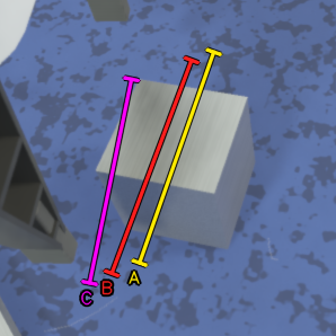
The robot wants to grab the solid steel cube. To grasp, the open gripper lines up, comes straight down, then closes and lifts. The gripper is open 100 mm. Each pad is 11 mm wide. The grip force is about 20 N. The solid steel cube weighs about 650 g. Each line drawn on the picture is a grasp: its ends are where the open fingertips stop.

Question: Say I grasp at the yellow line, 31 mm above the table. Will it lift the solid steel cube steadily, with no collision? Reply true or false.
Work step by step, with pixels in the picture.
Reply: Open fingertips: (139, 262) and (213, 52)
Way in: clear.
The fingers overlap it by 12 mm from their tips.
Width at the pads: 43 mm
Once gripped, the pads press on it head-on.
Weight: about 650 g
Center of mass: (184, 166), 1 mm horizontally from the middle of where it's gripped
The pads can hold that.
Answer: true
